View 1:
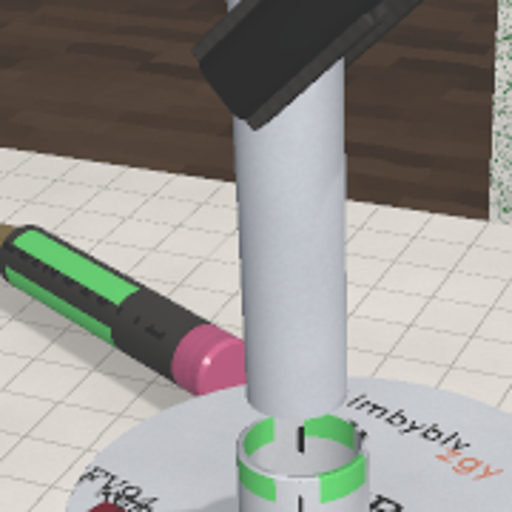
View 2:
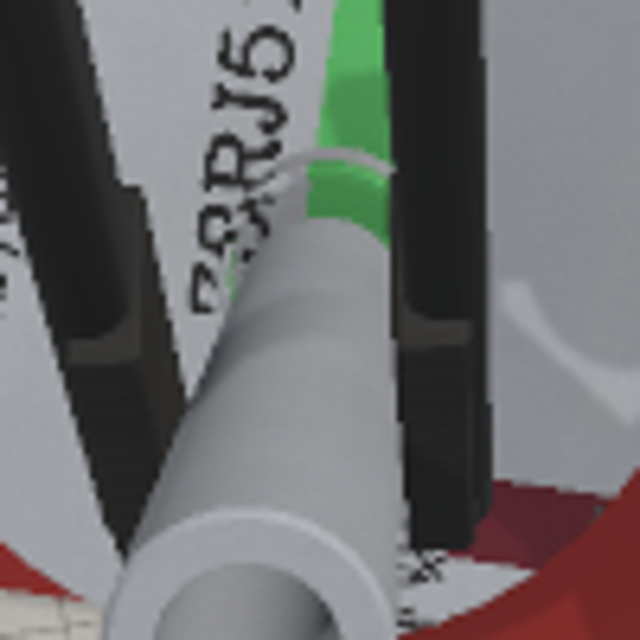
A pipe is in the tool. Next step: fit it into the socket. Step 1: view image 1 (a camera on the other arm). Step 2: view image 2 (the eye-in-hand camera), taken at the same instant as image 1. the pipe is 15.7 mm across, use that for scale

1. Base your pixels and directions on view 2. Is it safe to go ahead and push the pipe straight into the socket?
Yes. It's lined up and straight, so guide it straight in.
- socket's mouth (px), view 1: (302, 442)
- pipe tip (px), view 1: (297, 393)
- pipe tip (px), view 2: (323, 303)
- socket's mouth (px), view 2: (326, 278)
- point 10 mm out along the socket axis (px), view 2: (322, 296)
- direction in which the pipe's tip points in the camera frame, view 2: [0.04, -0.31, 0.95]
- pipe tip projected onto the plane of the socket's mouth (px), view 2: (326, 287)
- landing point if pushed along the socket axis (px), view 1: (298, 441)
